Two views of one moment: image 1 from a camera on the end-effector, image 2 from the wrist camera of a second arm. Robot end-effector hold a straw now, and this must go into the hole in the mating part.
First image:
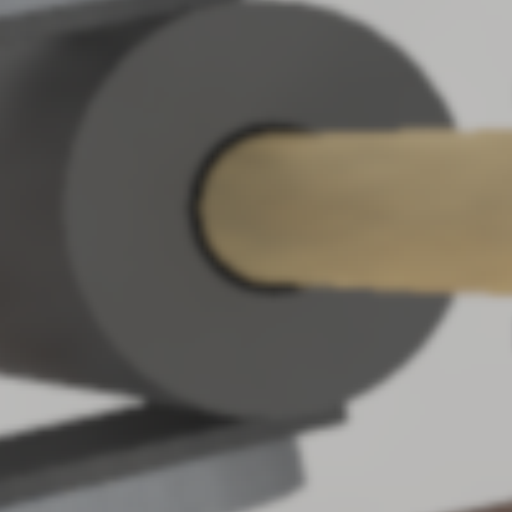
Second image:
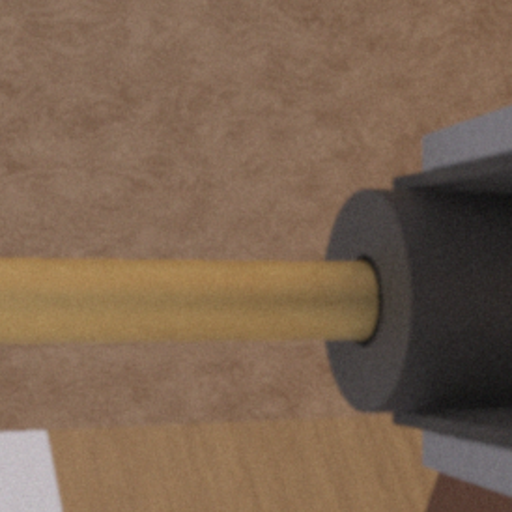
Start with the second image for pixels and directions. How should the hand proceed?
It's lined up and straight, so slide it straight in.
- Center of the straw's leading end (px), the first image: (274, 208)
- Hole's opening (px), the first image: (273, 208)
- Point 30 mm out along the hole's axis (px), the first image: (473, 212)
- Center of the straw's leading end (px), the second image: (362, 300)
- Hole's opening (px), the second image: (363, 300)
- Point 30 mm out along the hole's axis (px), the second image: (14, 300)
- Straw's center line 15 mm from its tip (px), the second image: (196, 300)
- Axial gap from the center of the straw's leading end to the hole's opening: 0.1 mm
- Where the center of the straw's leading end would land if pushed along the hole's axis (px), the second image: (363, 300)
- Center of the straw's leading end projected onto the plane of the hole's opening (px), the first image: (273, 208)
